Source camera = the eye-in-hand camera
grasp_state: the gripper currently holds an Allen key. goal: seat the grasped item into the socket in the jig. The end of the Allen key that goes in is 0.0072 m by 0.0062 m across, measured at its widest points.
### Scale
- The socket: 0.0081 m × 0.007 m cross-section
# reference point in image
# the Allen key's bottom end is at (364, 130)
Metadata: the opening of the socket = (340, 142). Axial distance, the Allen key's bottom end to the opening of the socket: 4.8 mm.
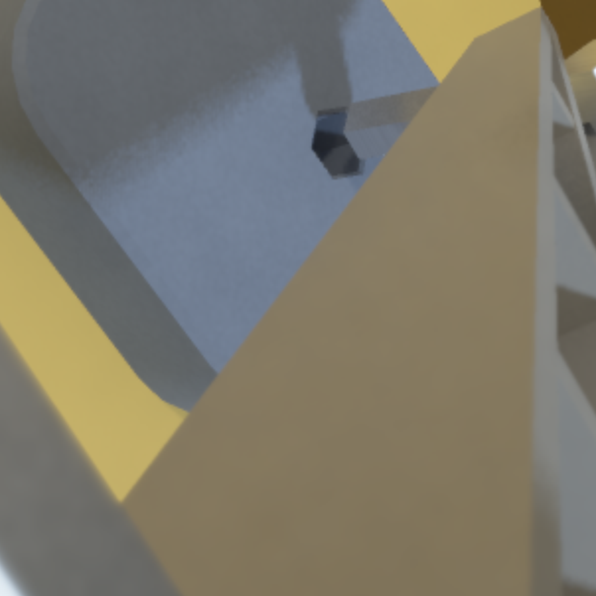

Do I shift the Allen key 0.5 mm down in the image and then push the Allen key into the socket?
Not yet. Swing the Allen key's tail end 5 degrees up in the image, pivoting on its tip. Then make that move, and slide it straight in.

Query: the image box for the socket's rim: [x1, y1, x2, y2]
[314, 110, 366, 174]

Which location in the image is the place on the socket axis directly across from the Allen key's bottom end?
(367, 134)

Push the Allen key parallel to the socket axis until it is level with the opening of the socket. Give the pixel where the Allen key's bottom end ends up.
(337, 138)
